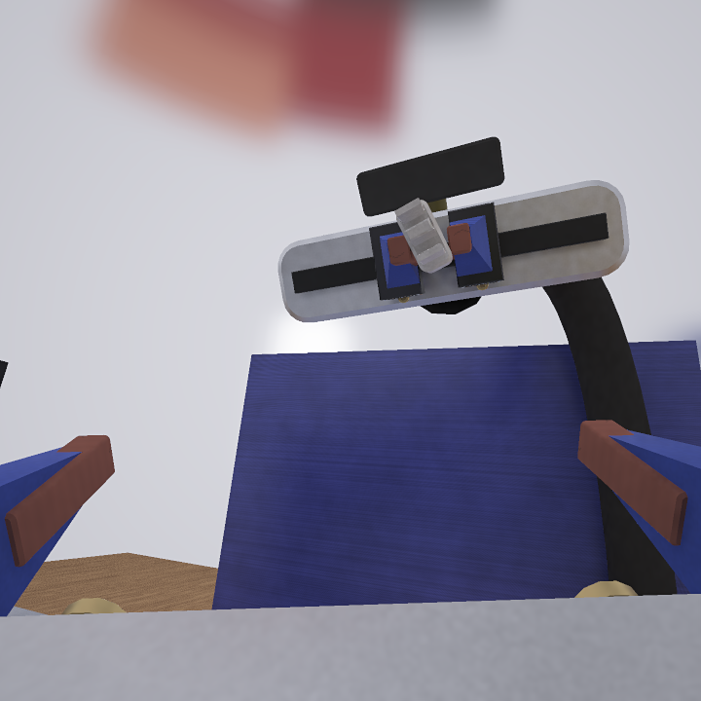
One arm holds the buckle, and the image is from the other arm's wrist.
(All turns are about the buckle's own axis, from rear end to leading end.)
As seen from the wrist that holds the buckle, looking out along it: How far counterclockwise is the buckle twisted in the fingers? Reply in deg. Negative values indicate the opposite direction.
-18
